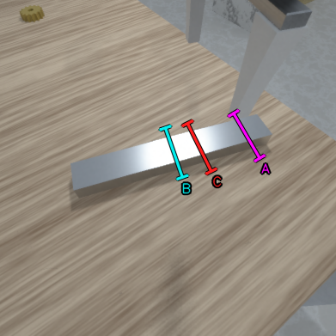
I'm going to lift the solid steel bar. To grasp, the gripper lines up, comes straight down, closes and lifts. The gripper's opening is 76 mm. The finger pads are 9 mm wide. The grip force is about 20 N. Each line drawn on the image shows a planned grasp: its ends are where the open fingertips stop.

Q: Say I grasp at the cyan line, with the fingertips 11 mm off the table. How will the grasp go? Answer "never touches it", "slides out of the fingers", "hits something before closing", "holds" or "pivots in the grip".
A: holds
